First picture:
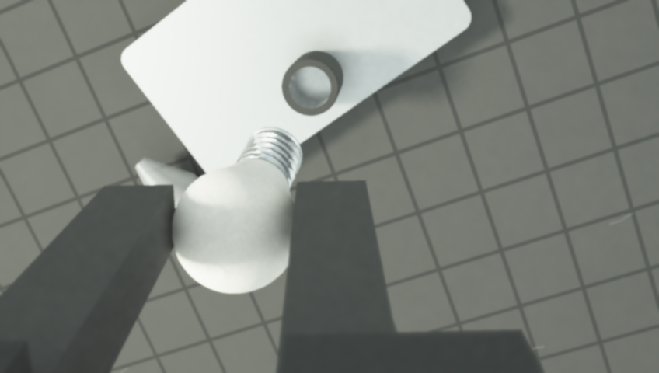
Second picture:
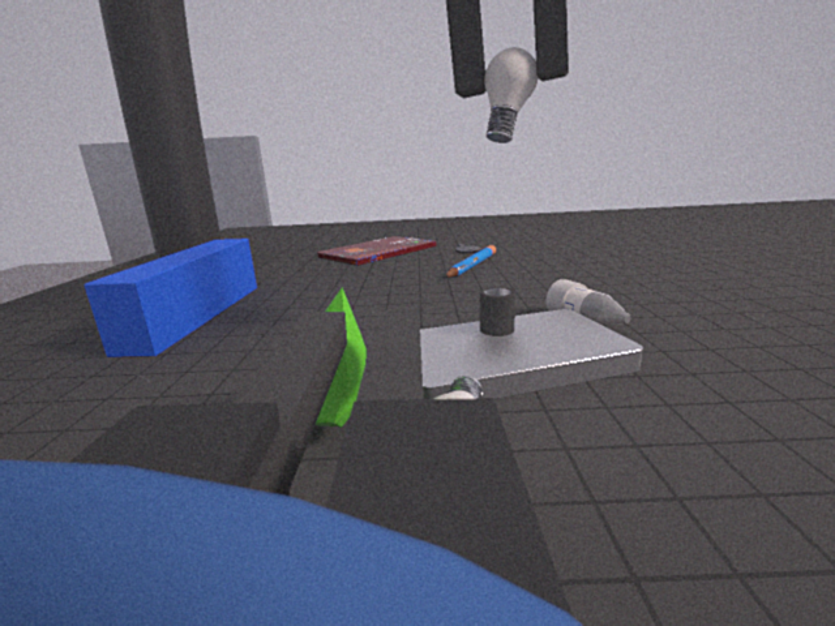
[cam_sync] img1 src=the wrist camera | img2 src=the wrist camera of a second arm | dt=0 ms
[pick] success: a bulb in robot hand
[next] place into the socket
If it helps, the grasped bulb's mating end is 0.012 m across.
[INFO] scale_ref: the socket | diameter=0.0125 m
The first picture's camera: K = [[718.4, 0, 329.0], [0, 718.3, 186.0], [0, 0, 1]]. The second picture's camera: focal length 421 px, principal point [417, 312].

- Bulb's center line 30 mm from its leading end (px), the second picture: [513, 68]
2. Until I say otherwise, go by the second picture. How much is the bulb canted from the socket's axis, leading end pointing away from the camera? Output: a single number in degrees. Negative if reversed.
-17.8
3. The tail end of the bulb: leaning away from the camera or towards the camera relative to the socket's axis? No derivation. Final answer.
Away
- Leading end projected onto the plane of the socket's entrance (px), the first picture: [312, 91]
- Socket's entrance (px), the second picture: [497, 291]
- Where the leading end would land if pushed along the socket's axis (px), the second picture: [496, 291]
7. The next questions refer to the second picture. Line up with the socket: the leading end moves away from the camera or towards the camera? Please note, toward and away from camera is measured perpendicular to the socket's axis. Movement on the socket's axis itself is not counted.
Towards
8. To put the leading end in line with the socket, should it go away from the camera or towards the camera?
Towards
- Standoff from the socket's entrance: 69.1 mm
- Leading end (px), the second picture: [498, 138]
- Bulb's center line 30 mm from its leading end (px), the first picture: [228, 244]
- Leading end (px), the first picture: [275, 149]
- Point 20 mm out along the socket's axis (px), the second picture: [498, 251]
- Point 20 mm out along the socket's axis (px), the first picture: [301, 100]
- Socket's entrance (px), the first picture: [309, 87]
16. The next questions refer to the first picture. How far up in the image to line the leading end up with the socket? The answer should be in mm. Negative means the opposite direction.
1.1
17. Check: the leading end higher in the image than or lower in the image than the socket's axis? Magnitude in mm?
Lower, 1.1 mm
